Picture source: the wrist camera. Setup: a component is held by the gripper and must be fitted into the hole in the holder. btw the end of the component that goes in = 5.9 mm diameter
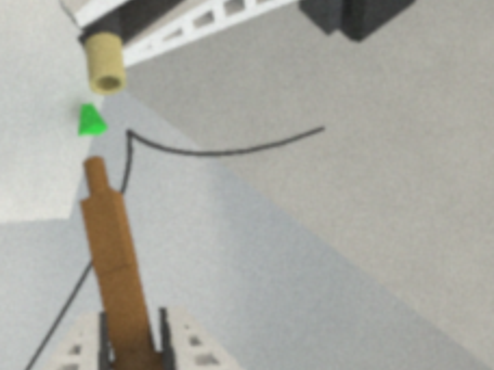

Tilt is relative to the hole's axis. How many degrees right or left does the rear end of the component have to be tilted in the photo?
6° left.
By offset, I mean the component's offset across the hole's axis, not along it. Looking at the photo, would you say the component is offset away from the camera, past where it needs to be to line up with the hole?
Yes
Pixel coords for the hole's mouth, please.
(107, 84)
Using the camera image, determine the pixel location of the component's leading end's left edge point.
(82, 163)
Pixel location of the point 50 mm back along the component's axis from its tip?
(132, 343)
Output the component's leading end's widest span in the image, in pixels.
22 px
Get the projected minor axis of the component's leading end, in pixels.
10 px
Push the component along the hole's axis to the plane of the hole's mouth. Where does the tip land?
(86, 96)
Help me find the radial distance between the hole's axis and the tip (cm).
0.76 cm
